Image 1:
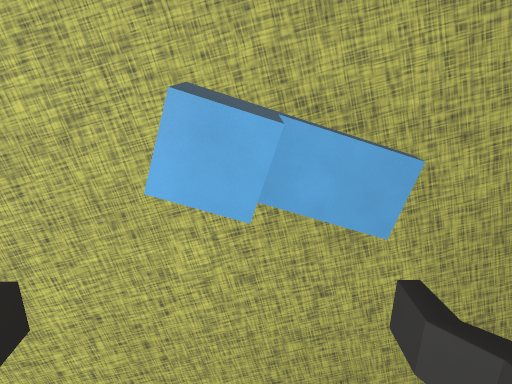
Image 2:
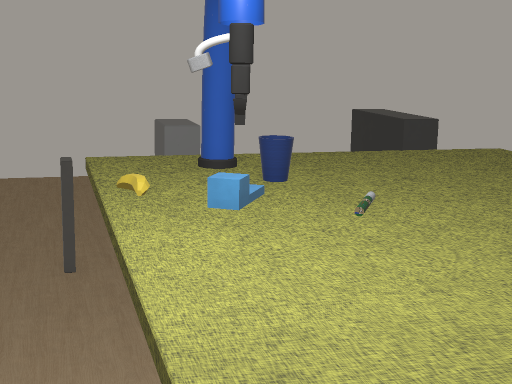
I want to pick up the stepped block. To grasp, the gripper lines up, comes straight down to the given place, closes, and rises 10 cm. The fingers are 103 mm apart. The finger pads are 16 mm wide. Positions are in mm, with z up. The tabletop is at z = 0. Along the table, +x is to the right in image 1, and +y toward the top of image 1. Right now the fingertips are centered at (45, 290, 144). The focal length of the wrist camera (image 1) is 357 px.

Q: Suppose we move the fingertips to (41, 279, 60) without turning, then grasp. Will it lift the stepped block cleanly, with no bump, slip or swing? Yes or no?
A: No
